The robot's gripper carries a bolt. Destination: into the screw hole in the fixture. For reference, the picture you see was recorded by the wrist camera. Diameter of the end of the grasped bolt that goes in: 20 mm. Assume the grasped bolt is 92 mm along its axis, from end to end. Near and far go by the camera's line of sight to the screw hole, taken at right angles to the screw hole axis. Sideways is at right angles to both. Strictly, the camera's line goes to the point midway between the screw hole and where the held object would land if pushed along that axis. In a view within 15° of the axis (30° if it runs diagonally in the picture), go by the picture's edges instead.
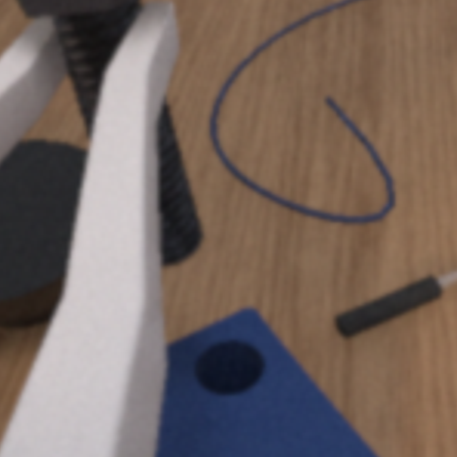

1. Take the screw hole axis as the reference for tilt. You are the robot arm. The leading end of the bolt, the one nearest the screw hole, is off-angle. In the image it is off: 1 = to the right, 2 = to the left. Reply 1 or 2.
1
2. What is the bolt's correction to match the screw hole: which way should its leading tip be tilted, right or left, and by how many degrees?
Left, 2 degrees
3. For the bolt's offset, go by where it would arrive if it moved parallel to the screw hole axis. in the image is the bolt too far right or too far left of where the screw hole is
too far left
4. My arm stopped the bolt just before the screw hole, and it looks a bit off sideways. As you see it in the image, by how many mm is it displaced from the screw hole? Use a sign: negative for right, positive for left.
+7.0 mm
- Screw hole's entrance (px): x=229, y=367
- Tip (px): x=166, y=241
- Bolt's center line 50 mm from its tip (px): x=115, y=76
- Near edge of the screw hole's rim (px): x=238, y=394
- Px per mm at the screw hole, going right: 3.3
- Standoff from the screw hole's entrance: 56.9 mm
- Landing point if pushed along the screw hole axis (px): x=207, y=375
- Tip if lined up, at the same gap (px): x=192, y=232
